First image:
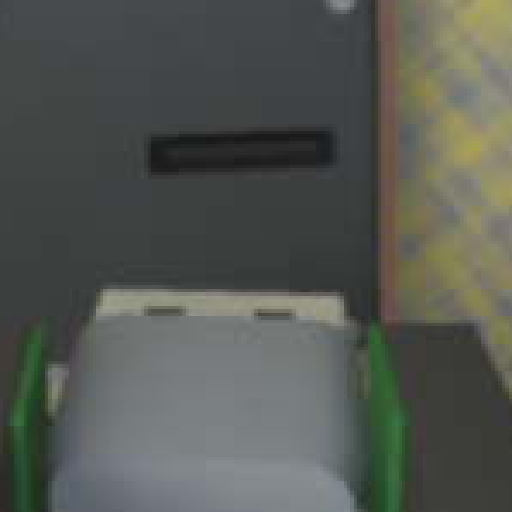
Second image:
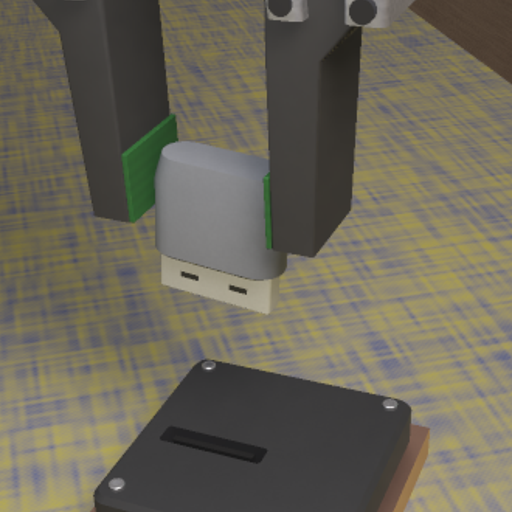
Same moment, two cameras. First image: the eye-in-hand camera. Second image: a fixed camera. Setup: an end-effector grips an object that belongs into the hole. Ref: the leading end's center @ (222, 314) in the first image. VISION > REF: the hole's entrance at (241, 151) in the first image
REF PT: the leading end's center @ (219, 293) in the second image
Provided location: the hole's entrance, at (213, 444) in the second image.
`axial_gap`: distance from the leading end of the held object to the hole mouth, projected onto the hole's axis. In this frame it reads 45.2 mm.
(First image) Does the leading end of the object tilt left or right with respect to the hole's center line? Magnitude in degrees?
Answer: Right, 4 degrees

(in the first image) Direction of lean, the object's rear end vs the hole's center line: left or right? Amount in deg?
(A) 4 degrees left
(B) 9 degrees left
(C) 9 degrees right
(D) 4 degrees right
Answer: A

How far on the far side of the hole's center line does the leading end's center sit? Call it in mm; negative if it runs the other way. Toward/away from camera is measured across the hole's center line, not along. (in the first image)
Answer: 0.3

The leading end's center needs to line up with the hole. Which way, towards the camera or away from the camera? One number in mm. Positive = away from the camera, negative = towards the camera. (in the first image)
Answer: -0.3

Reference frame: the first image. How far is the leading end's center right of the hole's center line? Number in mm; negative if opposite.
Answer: -3.8

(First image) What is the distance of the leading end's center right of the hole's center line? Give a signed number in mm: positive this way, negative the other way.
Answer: -3.8

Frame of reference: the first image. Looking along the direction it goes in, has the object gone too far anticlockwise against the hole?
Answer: No

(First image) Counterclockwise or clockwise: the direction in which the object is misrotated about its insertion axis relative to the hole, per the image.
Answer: clockwise
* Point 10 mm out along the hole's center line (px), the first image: (244, 180)
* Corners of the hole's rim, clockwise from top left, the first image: (146, 136), (335, 127), (336, 166), (149, 175)
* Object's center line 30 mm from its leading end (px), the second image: (222, 175)
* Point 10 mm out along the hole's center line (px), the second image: (211, 412)
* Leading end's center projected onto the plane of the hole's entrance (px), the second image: (227, 446)
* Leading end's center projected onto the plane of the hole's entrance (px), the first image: (216, 155)

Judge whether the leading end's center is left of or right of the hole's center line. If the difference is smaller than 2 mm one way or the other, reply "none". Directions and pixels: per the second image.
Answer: Right

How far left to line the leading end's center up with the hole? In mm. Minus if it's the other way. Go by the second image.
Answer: 3.6
